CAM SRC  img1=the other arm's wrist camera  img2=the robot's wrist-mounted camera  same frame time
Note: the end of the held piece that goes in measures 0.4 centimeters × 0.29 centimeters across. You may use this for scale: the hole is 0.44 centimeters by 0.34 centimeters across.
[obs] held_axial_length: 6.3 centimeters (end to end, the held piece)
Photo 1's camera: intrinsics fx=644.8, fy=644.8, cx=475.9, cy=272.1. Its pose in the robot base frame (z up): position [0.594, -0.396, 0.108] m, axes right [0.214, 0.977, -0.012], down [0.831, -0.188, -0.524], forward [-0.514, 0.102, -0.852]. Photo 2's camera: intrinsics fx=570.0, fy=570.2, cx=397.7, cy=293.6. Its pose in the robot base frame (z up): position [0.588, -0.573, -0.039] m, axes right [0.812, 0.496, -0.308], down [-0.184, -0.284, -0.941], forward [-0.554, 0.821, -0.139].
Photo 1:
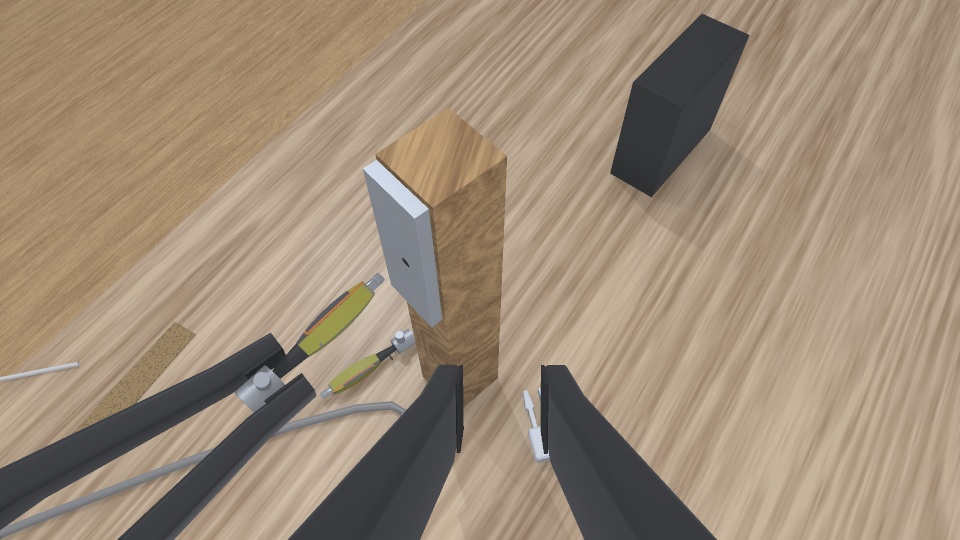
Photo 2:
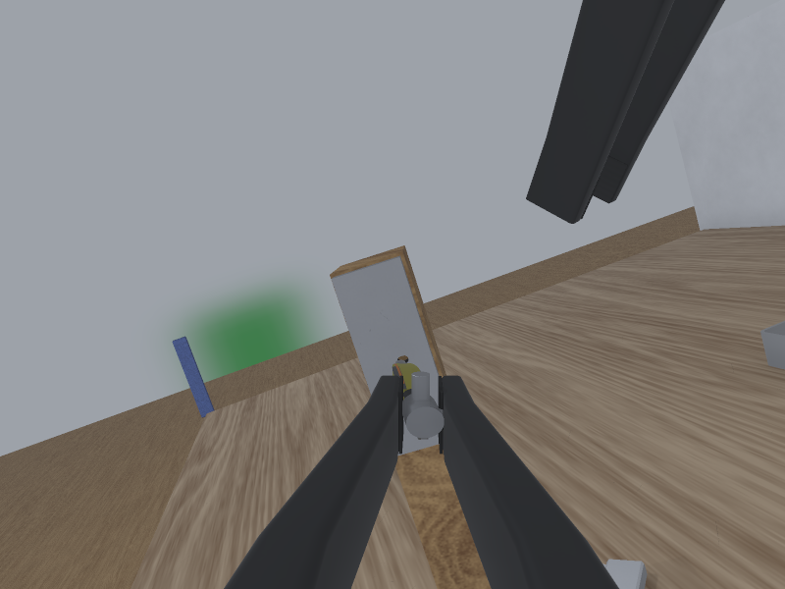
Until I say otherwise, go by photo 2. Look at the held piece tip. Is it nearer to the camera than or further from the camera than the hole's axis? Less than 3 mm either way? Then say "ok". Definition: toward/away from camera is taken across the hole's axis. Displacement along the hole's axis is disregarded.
ok

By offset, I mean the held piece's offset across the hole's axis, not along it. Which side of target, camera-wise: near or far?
Near.

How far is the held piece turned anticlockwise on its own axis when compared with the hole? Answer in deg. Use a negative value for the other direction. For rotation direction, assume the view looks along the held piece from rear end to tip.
-17

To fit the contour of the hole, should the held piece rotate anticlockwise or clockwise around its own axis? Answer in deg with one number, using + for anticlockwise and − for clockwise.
+17

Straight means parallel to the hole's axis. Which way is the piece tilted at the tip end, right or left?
Left

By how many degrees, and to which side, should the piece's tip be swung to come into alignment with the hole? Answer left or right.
8 degrees, right

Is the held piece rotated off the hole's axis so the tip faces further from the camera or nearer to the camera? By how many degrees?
Further, 3°
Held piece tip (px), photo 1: x=381, y=276
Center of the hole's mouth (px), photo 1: x=405, y=262
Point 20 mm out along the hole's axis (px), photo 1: x=362, y=293
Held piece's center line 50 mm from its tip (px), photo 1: x=276, y=374
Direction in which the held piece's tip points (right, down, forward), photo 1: [0.65, -0.66, 0.38]
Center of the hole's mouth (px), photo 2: x=403, y=360
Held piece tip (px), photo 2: x=400, y=363
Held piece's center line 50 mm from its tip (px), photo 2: x=418, y=406
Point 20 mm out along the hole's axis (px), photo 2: x=401, y=375
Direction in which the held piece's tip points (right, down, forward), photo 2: [-0.10, -0.12, 0.99]
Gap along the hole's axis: 11 mm
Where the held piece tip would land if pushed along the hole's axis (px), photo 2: x=401, y=355
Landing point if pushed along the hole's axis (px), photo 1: x=404, y=259

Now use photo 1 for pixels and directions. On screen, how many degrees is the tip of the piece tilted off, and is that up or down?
7°, up

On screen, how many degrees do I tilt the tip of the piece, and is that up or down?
7°, down

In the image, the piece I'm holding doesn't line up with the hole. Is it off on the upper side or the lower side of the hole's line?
upper
